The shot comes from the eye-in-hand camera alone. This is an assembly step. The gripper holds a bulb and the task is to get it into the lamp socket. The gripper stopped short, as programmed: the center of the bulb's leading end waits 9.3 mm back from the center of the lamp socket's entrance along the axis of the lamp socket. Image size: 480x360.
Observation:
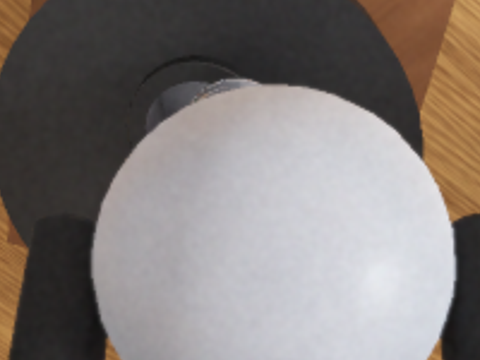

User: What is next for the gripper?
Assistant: Tilt the bulb's tail end 9.0 degrees to the left, pivoting on its leading end. Move the bulb 9 mm to the left and 8 mm further from the camera. Then push it straight in.
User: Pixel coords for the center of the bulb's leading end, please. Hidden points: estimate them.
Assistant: (234, 125)
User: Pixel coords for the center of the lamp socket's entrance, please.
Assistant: (196, 131)
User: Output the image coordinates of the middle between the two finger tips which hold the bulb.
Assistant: (273, 241)
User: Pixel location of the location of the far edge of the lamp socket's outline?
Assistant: (187, 175)
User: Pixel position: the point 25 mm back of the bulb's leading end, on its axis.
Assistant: (247, 170)
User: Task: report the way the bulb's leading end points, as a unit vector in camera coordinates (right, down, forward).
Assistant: [-0.16, -0.28, 0.95]
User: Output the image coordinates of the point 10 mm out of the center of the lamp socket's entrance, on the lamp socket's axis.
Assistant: (192, 146)
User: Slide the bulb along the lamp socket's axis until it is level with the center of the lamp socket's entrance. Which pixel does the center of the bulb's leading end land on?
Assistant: (236, 111)
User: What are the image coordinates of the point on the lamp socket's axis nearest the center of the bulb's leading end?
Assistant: (192, 145)
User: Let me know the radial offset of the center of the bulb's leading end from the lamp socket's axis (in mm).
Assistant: 12
